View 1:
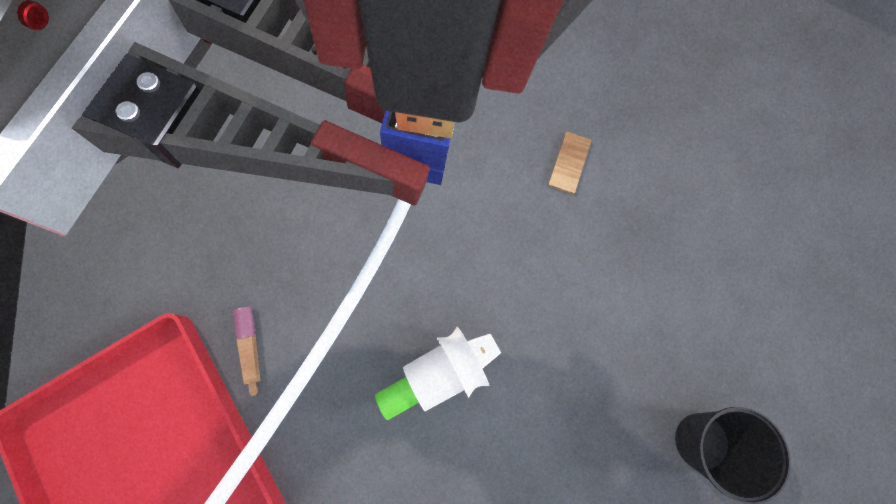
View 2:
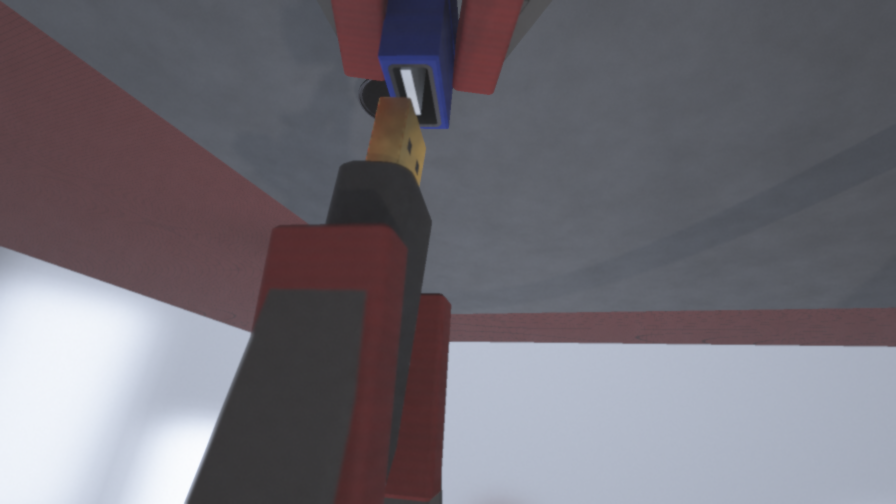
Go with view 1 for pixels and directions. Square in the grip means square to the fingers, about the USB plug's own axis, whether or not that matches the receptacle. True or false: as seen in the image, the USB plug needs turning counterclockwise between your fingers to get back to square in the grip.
True

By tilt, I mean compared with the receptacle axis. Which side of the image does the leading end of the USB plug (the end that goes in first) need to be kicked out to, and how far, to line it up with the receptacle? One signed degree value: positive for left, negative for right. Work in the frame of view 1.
2°

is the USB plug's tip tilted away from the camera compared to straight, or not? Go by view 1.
yes

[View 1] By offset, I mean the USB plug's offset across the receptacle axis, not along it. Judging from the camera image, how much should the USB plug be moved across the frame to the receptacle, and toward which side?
1.8 mm toward the left

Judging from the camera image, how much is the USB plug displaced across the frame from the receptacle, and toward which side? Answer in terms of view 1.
1.8 mm toward the right

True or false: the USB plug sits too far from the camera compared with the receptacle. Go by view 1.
False

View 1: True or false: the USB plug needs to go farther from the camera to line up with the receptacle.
True

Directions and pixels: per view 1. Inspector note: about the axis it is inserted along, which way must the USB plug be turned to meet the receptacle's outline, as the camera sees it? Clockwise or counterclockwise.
clockwise

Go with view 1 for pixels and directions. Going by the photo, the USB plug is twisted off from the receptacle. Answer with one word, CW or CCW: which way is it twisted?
CCW
